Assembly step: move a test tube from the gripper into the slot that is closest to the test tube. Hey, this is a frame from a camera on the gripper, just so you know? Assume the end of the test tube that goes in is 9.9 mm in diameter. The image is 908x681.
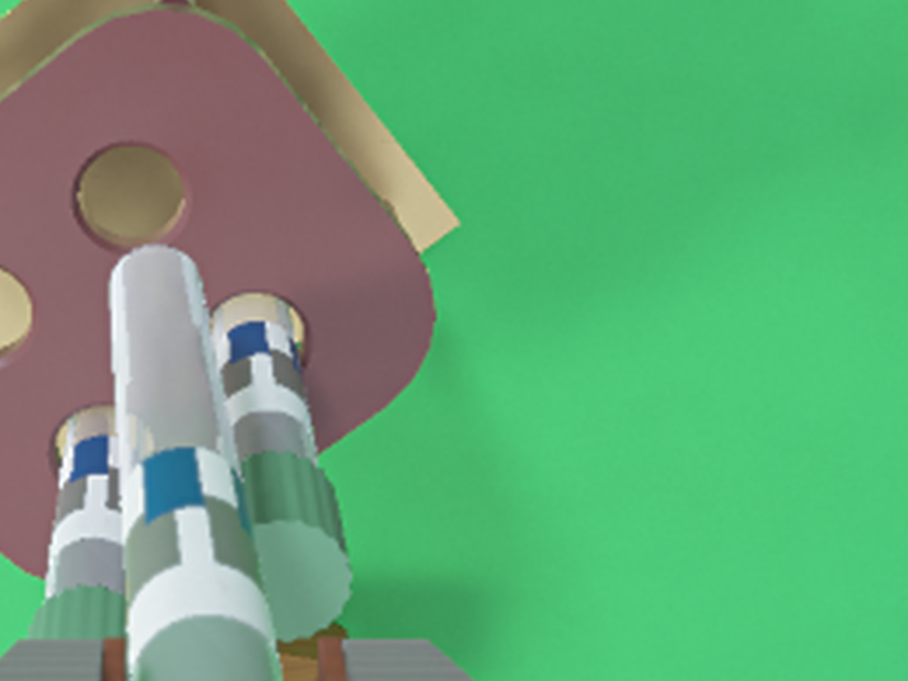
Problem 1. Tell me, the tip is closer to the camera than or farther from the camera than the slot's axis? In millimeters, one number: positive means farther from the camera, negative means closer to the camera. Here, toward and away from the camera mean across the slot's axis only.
4.0

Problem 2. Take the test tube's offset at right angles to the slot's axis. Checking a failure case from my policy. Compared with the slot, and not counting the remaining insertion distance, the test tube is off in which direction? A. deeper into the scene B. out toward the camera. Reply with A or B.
A

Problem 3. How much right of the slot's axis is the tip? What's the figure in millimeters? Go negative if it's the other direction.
3.2

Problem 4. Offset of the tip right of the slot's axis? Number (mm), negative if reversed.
3.2
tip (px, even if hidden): x=155, y=286
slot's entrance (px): x=131, y=199
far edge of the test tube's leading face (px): x=153, y=324
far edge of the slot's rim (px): x=129, y=248
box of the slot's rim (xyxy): [78, 148, 183, 248]
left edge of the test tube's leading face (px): x=114, y=284
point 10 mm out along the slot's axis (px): x=129, y=225
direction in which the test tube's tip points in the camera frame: [-0.05, -0.35, 0.93]
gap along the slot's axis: 18.4 mm
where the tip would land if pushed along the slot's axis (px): x=156, y=233
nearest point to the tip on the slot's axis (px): x=127, y=249
